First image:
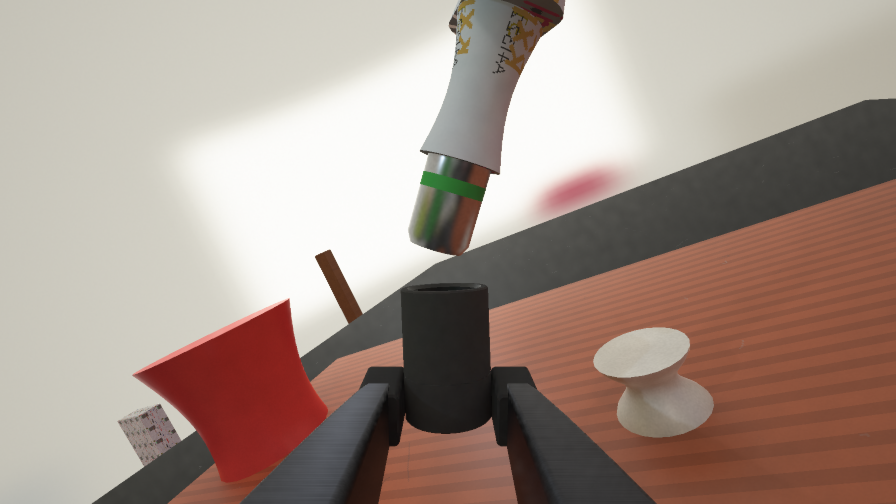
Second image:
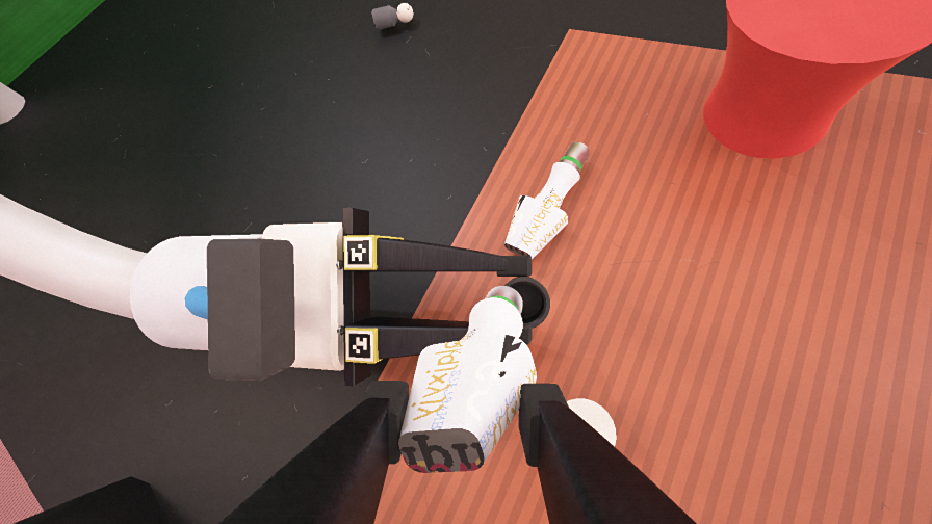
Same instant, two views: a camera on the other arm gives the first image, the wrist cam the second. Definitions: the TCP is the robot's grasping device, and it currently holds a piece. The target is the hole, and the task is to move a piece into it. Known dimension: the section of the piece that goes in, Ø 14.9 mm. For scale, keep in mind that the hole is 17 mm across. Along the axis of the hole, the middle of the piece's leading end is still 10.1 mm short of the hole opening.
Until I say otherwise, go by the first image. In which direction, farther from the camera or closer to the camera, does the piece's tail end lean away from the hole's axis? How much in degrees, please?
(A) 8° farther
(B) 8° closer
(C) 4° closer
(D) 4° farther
B
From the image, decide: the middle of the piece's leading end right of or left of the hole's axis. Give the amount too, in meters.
left, 0.0018 m
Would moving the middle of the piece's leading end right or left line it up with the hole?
right
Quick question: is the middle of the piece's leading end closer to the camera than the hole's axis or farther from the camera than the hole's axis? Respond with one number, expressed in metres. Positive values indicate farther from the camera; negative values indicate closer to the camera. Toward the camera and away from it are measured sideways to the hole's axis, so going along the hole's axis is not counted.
-0.0073
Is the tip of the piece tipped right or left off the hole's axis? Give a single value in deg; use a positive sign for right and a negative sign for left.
-18
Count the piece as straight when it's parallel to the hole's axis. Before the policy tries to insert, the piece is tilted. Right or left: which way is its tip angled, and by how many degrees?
Left, 18 degrees
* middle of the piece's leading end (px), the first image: [435, 247]
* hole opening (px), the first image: [444, 286]
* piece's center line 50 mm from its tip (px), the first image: [498, 28]
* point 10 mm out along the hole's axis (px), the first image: [442, 247]
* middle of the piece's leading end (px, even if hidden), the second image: [504, 301]
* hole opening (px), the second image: [523, 303]
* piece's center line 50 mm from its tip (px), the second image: [476, 368]
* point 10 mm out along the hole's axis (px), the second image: [523, 305]
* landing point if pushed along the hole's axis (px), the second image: [505, 299]
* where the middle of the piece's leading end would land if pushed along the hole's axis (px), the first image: [437, 290]
